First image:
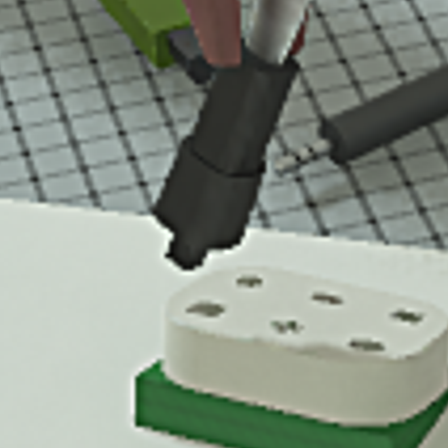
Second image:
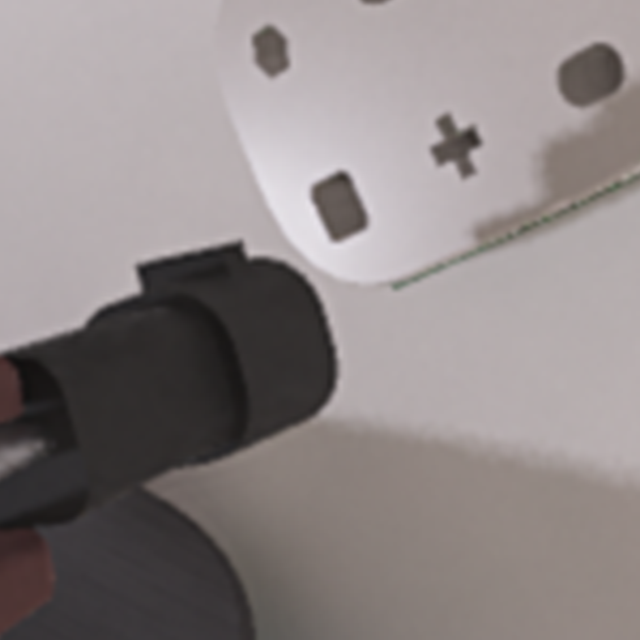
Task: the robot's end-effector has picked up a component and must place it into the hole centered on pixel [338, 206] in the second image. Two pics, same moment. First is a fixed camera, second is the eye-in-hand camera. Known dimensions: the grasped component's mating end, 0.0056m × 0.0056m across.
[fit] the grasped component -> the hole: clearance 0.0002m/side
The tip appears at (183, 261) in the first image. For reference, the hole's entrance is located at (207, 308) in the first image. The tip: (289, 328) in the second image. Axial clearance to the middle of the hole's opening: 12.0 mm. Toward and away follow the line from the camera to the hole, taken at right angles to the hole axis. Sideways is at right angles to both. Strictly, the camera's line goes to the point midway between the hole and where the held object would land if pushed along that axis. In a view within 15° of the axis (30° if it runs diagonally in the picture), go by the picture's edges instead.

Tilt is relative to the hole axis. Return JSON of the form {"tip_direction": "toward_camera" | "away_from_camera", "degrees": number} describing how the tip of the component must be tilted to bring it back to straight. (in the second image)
{"tip_direction": "toward_camera", "degrees": 19.5}
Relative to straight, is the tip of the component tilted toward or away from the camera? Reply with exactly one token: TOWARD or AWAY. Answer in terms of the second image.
AWAY
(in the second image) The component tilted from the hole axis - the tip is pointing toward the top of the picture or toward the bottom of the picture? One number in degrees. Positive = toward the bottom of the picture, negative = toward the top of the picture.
0.9
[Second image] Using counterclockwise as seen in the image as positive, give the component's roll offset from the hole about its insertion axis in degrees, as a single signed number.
-10.9
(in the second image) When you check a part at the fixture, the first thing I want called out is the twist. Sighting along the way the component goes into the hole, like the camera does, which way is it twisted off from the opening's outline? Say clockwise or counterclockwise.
clockwise
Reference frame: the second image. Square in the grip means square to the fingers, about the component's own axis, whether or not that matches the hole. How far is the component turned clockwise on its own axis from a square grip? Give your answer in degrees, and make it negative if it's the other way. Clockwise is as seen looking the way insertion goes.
-13.8
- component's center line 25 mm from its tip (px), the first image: (228, 143)
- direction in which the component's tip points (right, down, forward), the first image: [-0.37, 0.79, 0.48]
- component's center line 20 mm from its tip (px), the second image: (179, 375)
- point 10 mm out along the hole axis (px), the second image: (266, 232)
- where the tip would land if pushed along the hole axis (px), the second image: (376, 291)
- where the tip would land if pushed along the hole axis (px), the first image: (182, 324)
